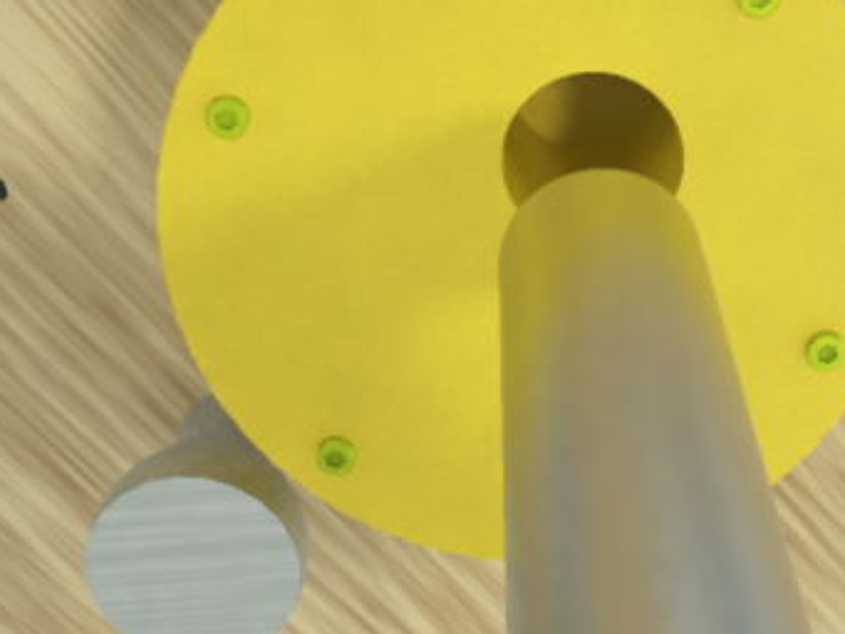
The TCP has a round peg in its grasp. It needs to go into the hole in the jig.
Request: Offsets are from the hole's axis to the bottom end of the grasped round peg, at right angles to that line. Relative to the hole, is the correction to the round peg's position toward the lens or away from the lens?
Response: Toward the lens
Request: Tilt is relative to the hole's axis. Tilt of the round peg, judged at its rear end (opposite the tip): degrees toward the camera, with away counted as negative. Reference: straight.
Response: -3°
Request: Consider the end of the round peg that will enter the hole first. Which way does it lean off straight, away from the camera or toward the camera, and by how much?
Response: Toward the camera, 3°
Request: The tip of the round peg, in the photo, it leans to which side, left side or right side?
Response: left
